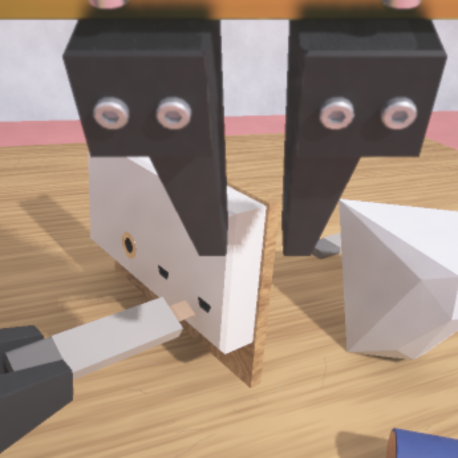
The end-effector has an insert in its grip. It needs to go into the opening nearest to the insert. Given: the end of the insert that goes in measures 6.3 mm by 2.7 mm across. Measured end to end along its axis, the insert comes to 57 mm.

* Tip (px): (189, 309)
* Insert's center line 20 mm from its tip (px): (135, 329)
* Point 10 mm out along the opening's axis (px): (178, 314)
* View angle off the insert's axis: 60°
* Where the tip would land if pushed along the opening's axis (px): (199, 305)
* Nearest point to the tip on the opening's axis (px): (193, 309)
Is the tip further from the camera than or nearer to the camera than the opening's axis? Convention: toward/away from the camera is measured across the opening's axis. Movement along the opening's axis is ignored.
Further
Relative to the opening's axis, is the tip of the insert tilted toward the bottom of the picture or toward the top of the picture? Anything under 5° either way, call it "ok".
ok
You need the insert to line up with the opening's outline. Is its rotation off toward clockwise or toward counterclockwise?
It's off toward clockwise.
